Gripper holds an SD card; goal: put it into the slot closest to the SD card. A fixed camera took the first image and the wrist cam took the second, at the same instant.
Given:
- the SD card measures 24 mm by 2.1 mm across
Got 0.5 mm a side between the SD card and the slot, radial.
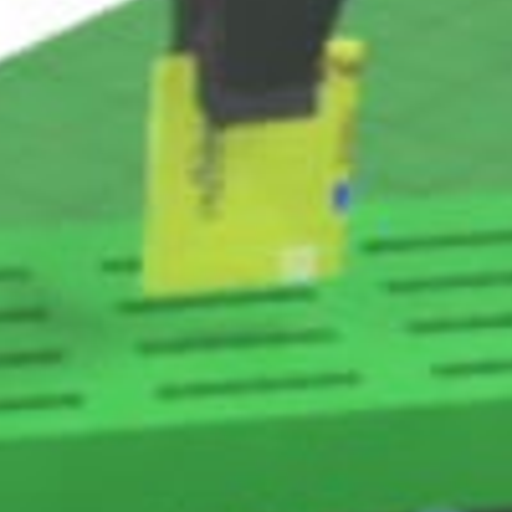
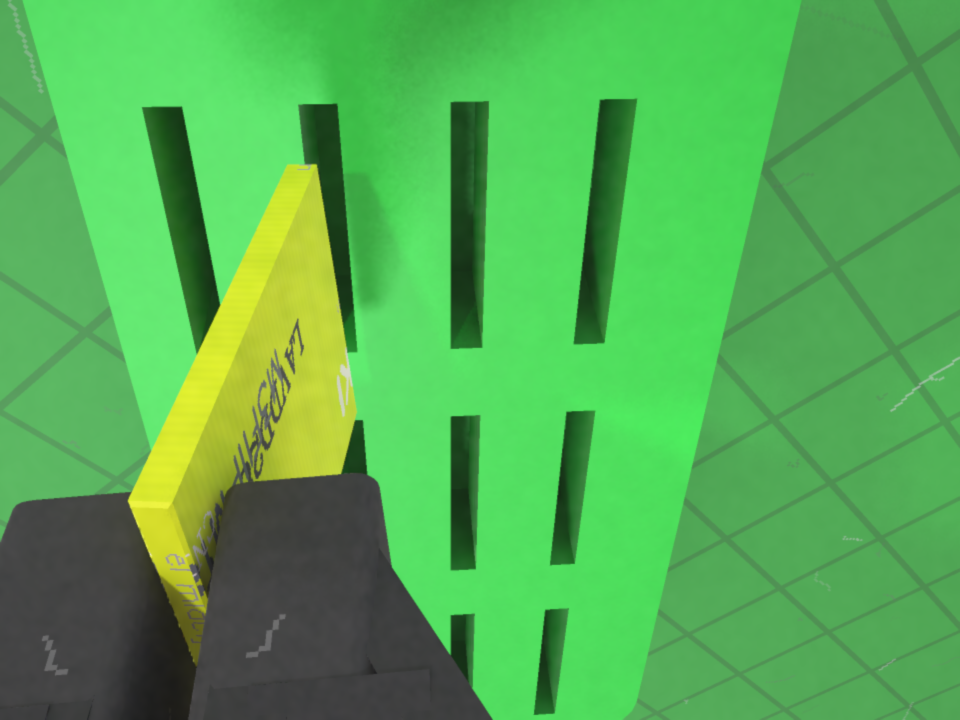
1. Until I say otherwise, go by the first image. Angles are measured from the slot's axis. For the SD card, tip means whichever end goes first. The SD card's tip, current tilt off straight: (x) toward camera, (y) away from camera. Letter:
y
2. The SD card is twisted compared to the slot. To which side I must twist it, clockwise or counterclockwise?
Clockwise
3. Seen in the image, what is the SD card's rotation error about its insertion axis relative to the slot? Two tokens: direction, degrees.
anticlockwise 3
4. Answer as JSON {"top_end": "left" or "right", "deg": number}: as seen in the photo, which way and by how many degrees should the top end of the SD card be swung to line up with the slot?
{"top_end": "left", "deg": 2}
